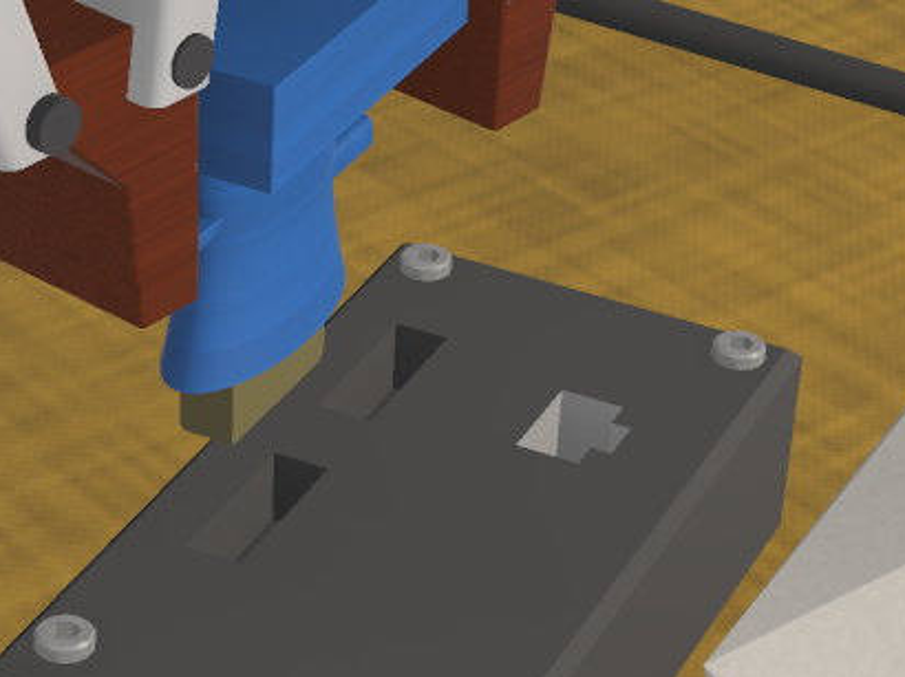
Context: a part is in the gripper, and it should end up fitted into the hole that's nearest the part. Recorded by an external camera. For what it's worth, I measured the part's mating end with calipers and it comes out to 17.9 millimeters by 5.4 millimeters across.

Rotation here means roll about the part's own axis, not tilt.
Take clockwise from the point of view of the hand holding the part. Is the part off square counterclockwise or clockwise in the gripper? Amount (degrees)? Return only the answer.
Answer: 13° counterclockwise
